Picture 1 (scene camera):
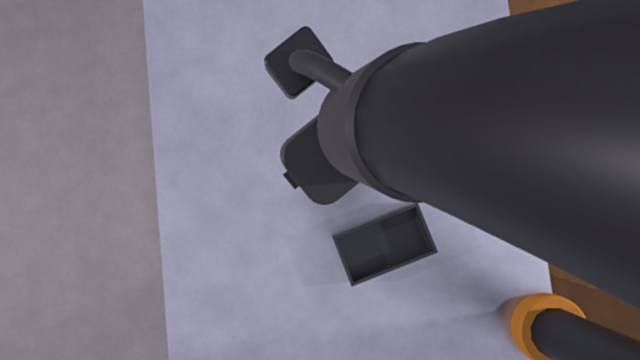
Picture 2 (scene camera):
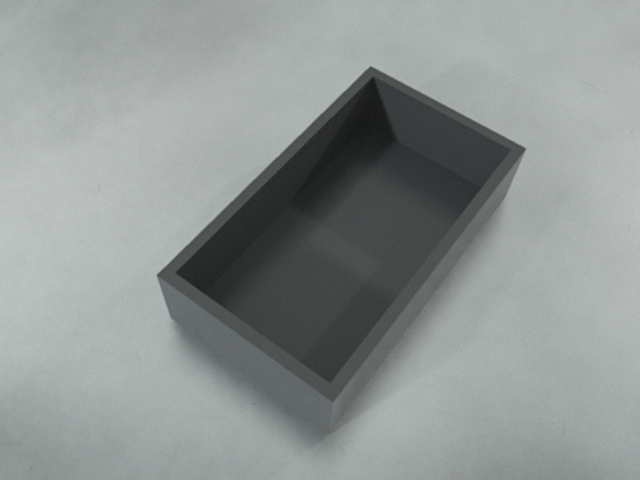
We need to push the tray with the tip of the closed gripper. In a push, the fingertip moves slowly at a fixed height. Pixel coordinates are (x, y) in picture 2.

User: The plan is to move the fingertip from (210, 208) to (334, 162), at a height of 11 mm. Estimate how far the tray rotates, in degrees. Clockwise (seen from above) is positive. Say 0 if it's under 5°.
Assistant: 11
